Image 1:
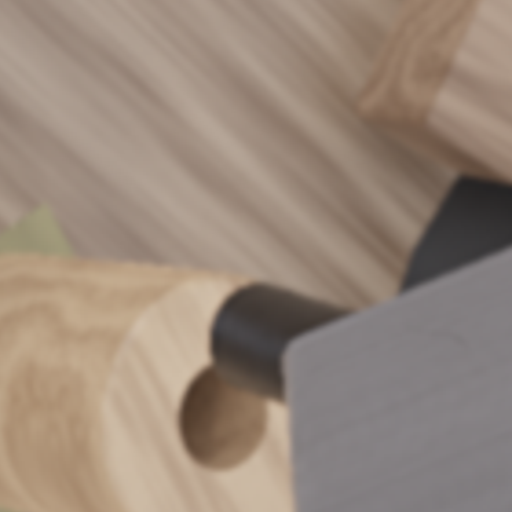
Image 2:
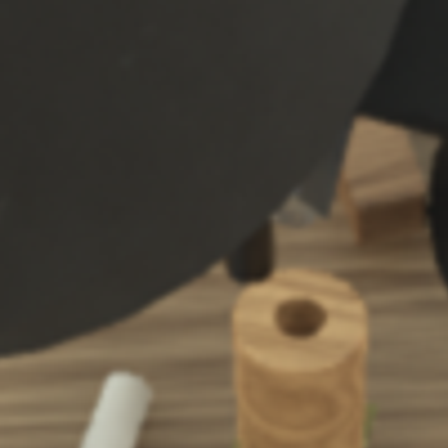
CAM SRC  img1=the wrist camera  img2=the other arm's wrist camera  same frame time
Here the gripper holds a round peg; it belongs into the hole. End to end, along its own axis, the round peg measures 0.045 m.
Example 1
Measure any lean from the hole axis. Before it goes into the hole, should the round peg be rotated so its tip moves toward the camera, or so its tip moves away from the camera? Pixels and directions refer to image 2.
It should be rotated so its tip moves toward the camera.
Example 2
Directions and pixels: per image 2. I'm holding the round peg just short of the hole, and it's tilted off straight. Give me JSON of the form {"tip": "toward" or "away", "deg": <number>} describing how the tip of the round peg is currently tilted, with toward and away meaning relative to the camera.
{"tip": "away", "deg": 8}
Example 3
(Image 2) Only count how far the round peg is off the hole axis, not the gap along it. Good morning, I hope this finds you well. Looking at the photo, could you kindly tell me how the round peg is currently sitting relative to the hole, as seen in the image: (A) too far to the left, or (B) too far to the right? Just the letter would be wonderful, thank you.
A
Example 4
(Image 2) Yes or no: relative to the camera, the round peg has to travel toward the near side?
Yes
